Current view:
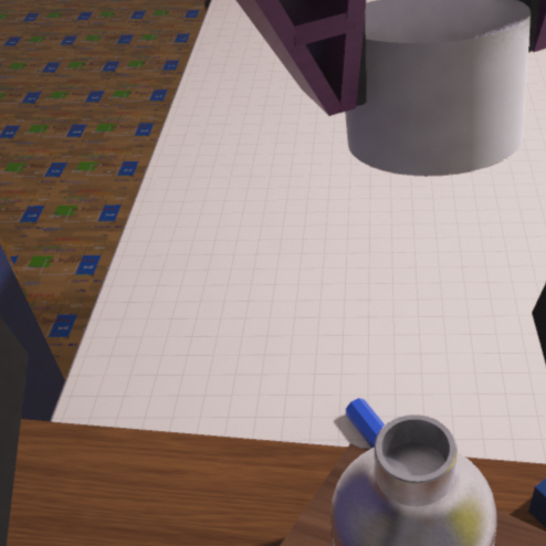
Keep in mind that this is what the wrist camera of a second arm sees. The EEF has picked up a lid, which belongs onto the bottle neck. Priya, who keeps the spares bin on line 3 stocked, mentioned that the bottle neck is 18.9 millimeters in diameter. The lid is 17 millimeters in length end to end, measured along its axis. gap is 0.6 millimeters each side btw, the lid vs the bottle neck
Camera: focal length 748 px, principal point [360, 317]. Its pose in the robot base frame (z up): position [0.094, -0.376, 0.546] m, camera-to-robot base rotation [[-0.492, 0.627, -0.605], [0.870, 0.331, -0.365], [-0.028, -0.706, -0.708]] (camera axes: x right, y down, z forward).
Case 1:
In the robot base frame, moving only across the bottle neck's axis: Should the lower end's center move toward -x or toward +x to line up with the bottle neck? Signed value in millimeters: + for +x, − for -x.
-4
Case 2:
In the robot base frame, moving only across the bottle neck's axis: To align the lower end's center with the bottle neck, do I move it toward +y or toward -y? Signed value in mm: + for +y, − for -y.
-3
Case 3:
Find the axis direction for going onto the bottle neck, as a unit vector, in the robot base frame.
[0.00, 0.00, -1.00]
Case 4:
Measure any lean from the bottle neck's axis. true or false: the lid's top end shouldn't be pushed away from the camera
true
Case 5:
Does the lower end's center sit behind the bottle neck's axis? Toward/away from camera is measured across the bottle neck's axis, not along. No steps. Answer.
No
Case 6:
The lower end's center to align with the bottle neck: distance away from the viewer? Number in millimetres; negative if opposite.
5
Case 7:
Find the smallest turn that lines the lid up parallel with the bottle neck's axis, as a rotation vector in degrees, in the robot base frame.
[-7, 7, 0]
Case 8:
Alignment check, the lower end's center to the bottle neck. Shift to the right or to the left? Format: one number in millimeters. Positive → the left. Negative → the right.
1
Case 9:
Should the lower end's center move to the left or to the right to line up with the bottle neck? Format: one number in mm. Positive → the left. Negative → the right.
1
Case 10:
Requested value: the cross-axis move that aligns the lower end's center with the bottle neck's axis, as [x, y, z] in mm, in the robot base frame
[-4.2, -2.9, 0.0]
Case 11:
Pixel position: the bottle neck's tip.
[415, 446]
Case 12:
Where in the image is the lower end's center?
[434, 139]
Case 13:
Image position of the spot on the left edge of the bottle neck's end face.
[374, 444]
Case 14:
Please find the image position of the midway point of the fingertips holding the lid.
[432, 66]
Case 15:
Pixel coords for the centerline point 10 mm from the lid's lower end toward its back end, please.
[433, 69]
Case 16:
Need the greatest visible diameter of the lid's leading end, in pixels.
175 px
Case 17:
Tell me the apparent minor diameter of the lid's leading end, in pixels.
69 px
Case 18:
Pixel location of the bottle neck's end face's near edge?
[414, 482]
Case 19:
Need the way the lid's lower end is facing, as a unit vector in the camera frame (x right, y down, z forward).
[0.07, 0.81, 0.58]
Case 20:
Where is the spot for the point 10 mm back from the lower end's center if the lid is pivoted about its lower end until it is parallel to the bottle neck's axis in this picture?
[437, 74]
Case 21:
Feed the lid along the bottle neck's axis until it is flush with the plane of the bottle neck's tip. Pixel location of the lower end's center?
[418, 465]
